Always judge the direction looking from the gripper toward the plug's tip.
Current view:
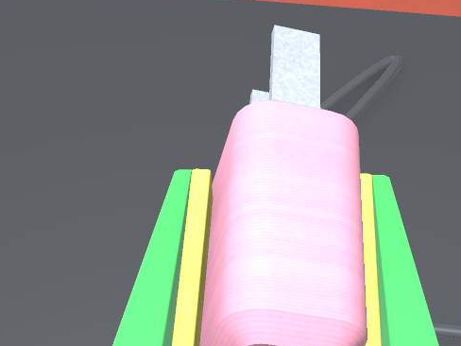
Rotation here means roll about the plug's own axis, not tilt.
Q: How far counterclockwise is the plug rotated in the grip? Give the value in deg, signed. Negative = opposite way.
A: -14
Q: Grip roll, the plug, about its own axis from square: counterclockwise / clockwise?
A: clockwise
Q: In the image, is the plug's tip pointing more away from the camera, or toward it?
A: away
